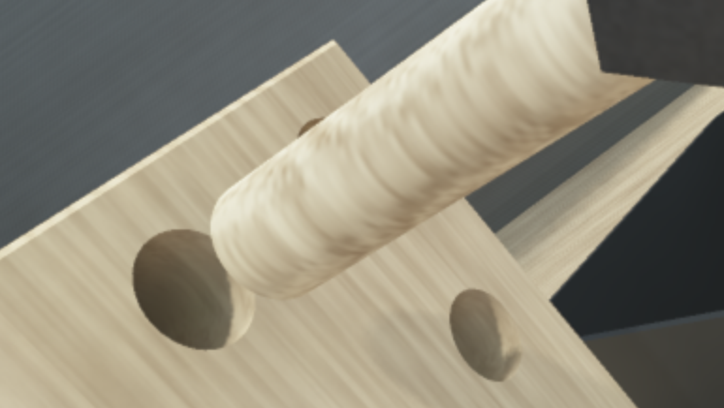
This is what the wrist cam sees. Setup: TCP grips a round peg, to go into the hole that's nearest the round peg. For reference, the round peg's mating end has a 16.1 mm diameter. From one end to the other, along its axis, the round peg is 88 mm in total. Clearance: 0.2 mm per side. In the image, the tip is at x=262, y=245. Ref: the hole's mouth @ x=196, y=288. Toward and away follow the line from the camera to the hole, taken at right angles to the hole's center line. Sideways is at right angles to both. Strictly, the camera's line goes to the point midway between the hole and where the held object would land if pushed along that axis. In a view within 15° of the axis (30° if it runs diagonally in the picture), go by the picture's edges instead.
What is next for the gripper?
Tilt the round peg's rear end 5 degrees to the far side, pivoting on its tip. Move the round peg 4 mm to the near side. Then guide it straight in.
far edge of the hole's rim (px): x=239, y=259
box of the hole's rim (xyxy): [132, 229, 254, 350]
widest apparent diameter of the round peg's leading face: 97 px
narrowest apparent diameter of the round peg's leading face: 78 px
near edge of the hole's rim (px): x=148, y=320
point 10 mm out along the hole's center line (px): x=247, y=253
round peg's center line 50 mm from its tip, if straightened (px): x=558, y=43
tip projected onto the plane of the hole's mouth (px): x=221, y=273
